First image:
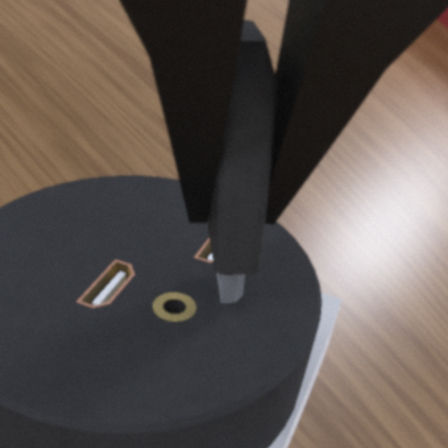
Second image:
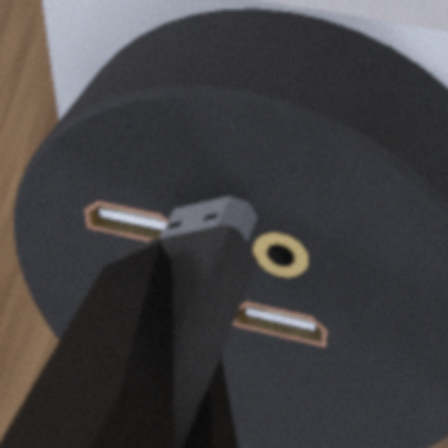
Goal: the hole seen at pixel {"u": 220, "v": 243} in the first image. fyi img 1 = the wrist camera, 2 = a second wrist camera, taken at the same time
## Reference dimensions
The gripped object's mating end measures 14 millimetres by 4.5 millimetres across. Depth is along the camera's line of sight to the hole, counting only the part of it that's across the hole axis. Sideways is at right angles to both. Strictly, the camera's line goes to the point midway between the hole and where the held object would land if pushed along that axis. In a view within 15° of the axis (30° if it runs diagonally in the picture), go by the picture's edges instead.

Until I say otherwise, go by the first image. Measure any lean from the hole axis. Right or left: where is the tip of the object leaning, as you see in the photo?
right
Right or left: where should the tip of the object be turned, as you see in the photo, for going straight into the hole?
left
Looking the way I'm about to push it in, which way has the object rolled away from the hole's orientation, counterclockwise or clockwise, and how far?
Counterclockwise, 27.8°.
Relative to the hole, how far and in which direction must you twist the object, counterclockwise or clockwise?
Twist it 27.8° clockwise.
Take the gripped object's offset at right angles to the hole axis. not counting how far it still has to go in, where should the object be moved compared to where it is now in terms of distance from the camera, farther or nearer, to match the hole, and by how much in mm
farther, 15.3 mm
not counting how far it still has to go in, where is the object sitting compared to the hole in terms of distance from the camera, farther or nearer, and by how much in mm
nearer, 15.3 mm
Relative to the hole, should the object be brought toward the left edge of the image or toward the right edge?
It should be brought toward the left edge.
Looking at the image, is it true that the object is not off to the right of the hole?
No
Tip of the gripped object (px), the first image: x=228, y=280
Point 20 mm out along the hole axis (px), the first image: x=227, y=163
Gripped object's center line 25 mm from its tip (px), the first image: x=236, y=170
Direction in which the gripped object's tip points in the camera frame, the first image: [0.04, 0.76, 0.65]
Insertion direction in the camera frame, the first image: [0.01, 0.77, 0.64]
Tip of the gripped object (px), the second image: x=209, y=213
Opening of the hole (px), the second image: x=130, y=222
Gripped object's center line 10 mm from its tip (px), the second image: x=187, y=260
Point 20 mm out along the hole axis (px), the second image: x=76, y=311
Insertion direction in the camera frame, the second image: [0.32, -0.67, 0.68]
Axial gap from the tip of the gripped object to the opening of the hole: 1.9 mm
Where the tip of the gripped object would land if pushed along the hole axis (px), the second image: x=214, y=204
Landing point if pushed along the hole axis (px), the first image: x=227, y=287
